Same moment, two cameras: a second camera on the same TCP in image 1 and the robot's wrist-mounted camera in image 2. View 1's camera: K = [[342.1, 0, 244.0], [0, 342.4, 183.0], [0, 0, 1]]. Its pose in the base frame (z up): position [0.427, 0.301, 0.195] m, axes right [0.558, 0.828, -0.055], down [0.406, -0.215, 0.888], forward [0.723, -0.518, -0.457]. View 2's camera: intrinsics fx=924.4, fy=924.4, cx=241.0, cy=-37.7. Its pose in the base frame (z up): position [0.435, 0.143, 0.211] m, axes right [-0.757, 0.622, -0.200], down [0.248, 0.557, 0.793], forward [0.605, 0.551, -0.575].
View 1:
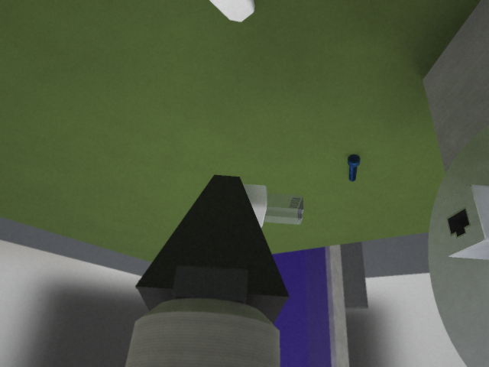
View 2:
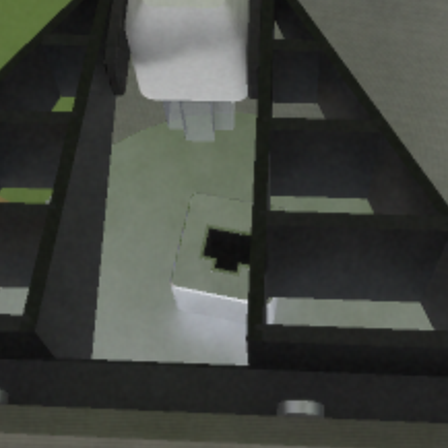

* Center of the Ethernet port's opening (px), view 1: (458, 221)
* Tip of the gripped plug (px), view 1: (300, 210)
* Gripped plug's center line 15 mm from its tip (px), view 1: (264, 207)
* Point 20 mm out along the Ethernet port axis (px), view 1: (410, 218)
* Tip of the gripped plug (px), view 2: (202, 113)
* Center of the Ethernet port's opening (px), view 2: (230, 246)
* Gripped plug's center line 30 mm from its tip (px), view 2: (189, 23)
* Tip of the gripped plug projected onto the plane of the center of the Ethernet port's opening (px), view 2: (219, 240)
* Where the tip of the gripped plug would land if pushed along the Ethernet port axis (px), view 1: (453, 221)
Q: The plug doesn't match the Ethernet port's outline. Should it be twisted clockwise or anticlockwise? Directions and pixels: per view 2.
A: clockwise
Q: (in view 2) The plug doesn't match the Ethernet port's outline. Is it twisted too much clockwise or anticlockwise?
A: anticlockwise
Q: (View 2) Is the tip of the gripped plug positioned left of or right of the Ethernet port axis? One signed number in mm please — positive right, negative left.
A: -2.4
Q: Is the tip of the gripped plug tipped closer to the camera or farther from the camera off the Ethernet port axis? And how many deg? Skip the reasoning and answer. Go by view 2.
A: 0 degrees
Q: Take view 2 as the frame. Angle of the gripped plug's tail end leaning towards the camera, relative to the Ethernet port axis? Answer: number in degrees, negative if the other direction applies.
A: 0
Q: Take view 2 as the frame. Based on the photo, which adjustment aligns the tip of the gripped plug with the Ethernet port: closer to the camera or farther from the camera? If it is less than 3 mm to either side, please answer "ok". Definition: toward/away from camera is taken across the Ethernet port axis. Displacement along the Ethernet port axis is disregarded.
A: ok
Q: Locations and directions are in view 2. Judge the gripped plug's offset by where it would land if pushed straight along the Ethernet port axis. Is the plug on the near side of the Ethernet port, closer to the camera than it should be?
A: No
